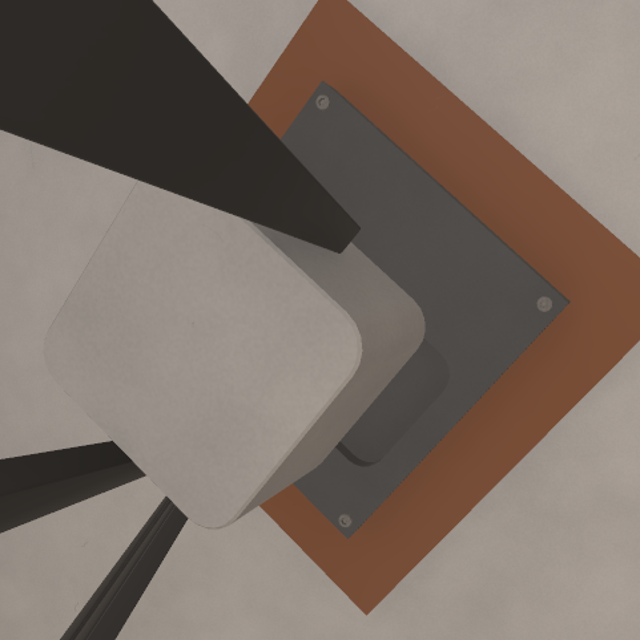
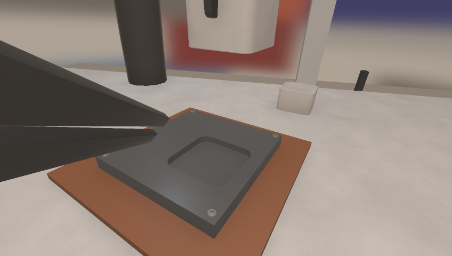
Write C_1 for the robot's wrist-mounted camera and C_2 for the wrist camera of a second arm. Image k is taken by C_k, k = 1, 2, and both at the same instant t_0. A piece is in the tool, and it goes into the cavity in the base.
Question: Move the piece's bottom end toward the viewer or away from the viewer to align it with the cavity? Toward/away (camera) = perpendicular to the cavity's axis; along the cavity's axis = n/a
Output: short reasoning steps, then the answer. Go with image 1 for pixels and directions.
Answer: Image 1: leading end at [288, 330], cavity at [357, 374]
Image 2: leading end at [232, 46], cavity at [210, 157]
Let g be the gap along the axis, d the offset away from image 1's camera, and s the offset downward in image 1
s ≈ -16.9 mm
In image 1 it looks 11.0 mm out along the axis: 0.42 g + 0.9 d + 0.08 s = 11.0
In image 2 it looks 82.1 mm out along the axis: 0.81 g - 0.23 d - 0.54 s = 82.1
Solving: g = 83.0 mm, d = -25.0 mm
Answer: Away
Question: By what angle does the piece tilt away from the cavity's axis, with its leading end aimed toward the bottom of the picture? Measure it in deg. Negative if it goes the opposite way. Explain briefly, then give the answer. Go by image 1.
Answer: Leading end at [288, 330]
30 mm back along its center line: [198, 349]
If it were straight, that would be at [201, 344]
The difference has a component of 4.0 px toward the bottom of the picture
At about 5.68 px/mm, that's 4.0 / 5.68 = 0.7 mm
Its tail end leans asin(0.7 / 30) = 1° that way, so its leading end points toward the top of the picture
Answer: -1
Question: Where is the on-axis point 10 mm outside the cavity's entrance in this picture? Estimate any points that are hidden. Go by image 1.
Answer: [346, 378]
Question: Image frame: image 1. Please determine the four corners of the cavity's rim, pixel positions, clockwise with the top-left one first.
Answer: [350, 268], [460, 372], [365, 477], [264, 376]
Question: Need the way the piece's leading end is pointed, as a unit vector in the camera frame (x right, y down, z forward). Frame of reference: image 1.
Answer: [0.27, -0.14, 0.95]
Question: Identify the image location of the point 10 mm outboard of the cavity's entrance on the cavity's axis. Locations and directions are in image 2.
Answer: [210, 146]
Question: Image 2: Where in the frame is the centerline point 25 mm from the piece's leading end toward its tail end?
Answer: [234, 7]
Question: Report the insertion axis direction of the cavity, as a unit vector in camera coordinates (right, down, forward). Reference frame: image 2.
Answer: [-0.03, 0.88, 0.47]
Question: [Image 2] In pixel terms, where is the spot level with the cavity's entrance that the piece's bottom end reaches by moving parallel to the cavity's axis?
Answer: [228, 141]
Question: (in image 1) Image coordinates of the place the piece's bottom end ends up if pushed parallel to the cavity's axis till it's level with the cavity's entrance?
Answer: [407, 312]
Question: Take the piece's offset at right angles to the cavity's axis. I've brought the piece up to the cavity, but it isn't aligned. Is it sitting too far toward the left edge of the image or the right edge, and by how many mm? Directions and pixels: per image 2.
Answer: The right edge, 15.0 mm
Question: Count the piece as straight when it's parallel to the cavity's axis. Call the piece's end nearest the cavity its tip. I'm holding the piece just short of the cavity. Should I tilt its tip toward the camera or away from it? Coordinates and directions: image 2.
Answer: Toward the camera.
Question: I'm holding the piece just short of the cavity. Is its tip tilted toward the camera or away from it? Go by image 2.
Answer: Away from the camera.
